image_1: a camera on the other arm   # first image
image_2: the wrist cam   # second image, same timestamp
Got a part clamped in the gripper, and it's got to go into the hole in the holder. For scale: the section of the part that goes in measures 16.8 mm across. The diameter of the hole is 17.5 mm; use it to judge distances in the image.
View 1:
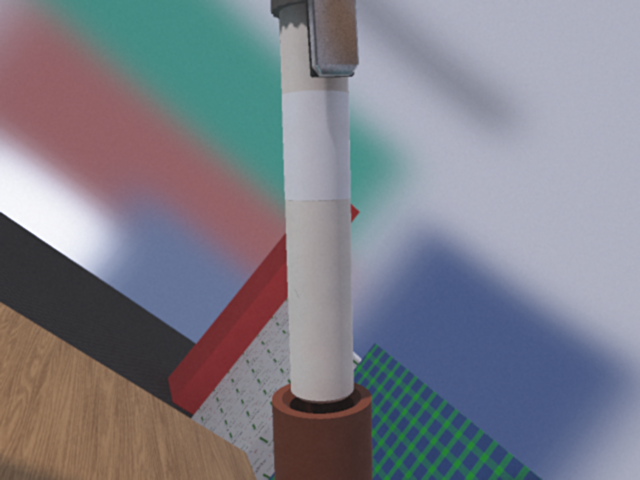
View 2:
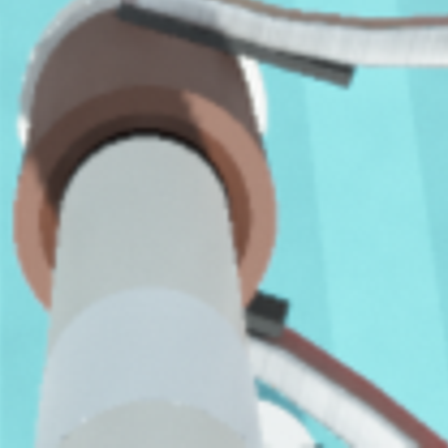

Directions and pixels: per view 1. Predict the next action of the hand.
It's lined up and straight, so guide it straight in.

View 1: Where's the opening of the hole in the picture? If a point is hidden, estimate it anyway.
(321, 396)

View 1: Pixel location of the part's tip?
(322, 391)

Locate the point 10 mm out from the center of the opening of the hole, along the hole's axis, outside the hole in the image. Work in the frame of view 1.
(320, 360)

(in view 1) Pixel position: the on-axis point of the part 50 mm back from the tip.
(318, 206)

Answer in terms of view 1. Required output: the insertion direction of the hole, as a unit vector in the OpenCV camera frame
[0.02, 0.99, 0.13]

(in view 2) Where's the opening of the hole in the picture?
(145, 219)

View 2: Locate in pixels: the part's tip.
(144, 220)

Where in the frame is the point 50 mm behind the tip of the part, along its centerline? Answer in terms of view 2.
(148, 387)

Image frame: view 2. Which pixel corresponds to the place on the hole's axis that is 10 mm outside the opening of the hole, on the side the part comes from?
(146, 246)

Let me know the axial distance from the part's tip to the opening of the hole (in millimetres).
1.3 mm

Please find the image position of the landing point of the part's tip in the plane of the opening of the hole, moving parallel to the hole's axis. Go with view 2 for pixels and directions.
(144, 216)

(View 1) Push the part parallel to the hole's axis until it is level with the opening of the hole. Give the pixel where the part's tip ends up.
(322, 396)

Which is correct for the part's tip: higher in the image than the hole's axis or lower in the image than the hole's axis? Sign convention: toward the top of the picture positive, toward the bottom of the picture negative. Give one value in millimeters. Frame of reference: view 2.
0.3
